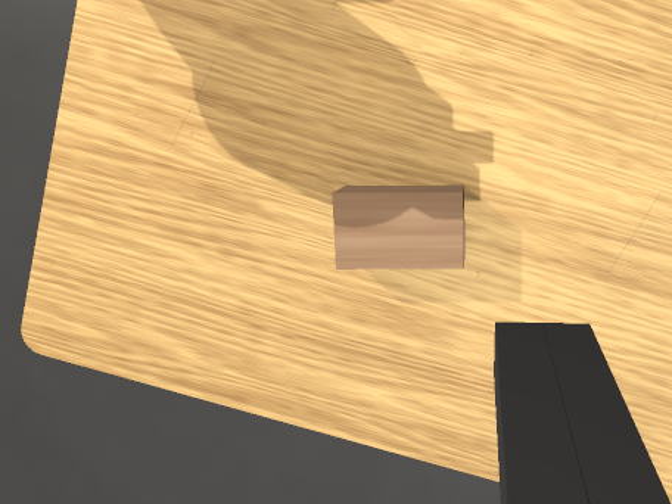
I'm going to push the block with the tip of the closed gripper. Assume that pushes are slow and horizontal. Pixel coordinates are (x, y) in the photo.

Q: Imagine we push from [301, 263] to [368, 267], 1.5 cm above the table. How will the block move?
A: It slides, and turns counterclockwise by about 20° (seen from above).
